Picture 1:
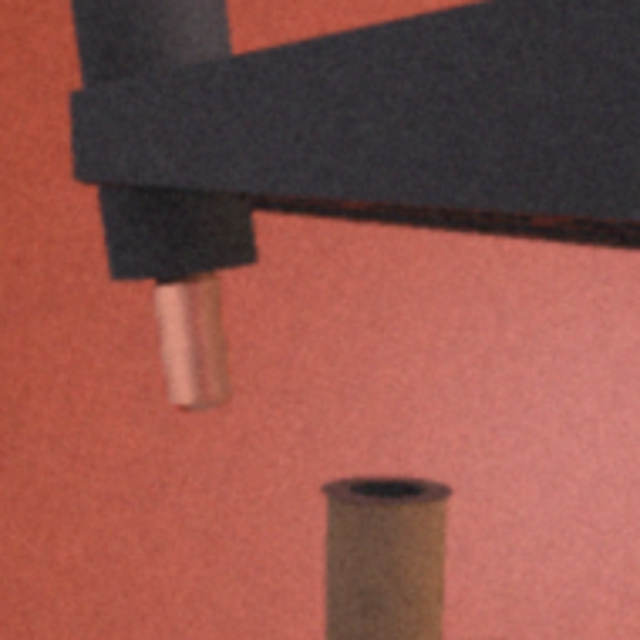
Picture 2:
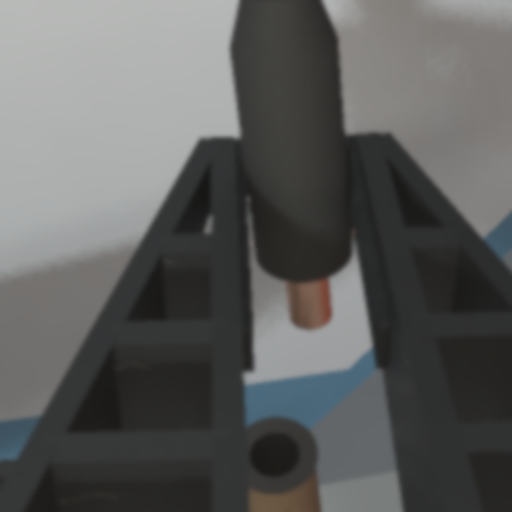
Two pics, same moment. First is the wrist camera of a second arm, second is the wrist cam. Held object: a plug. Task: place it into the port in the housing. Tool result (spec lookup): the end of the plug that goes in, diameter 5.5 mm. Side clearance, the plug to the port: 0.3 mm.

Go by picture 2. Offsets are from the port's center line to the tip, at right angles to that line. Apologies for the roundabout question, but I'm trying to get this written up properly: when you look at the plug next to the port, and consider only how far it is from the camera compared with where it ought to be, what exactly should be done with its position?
Move it closer to the camera
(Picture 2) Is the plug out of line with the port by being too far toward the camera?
No
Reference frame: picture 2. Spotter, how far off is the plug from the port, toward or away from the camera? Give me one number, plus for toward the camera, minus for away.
-15 mm
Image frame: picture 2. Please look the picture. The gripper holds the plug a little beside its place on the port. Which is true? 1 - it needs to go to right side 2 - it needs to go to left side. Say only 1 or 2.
2
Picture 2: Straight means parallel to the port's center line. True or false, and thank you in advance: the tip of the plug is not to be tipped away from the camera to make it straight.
False
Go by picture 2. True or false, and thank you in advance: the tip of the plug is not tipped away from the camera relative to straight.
True
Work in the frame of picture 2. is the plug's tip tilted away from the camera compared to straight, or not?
no
